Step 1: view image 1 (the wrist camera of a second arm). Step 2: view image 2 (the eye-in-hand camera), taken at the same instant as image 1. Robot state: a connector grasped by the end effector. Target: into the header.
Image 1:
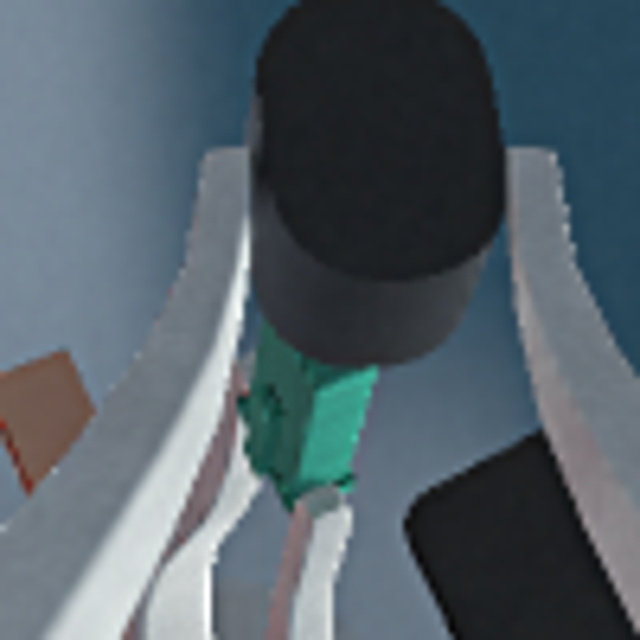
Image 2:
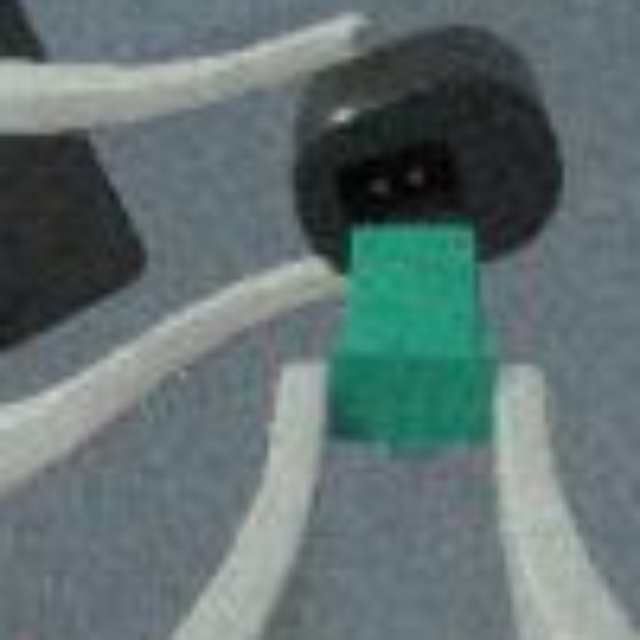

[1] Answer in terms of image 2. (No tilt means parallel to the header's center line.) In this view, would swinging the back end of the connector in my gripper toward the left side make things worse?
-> Yes
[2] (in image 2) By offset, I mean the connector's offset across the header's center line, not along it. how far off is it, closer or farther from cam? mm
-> farther, 1.6 mm
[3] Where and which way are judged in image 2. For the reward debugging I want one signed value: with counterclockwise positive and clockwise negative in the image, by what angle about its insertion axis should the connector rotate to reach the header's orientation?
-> 17°
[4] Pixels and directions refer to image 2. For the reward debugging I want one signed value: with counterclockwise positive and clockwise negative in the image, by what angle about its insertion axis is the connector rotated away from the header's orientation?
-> -17°
